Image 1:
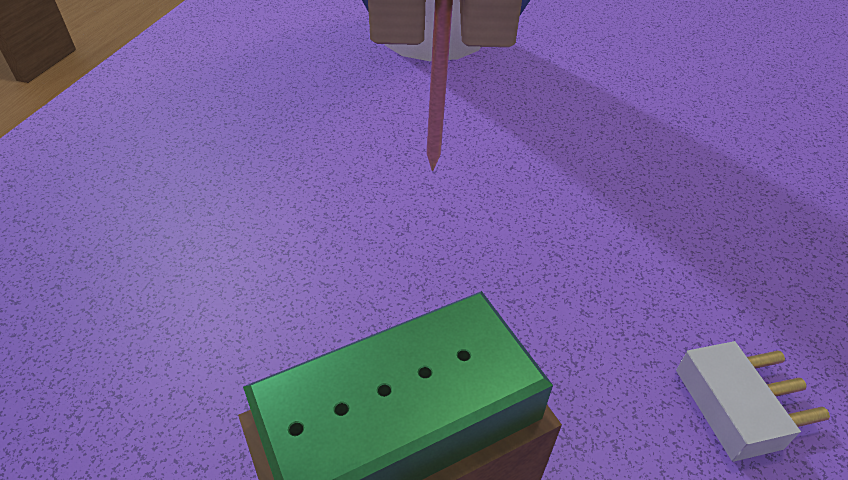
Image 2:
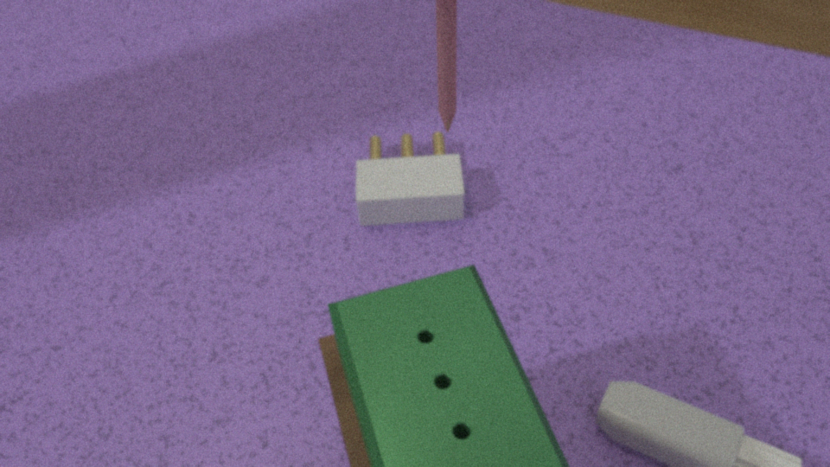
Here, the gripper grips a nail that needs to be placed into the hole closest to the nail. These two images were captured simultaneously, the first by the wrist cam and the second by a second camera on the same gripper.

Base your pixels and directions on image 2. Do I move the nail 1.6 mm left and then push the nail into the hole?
Yes. It's already straight, so go ahead.
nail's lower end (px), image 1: [432, 170]
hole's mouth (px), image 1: [425, 371]
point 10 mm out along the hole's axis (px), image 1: [426, 348]
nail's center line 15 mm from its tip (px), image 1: [437, 89]
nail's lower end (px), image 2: [447, 131]
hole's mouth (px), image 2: [442, 381]
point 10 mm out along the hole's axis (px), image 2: [441, 352]
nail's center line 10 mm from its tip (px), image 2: [446, 66]
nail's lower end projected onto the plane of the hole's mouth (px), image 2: [451, 382]
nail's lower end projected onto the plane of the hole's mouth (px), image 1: [425, 377]
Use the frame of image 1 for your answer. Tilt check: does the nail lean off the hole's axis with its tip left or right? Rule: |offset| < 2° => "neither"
neither
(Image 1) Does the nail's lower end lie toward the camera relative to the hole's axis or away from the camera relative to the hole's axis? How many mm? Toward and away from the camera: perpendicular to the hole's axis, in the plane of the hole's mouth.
1.6 mm toward
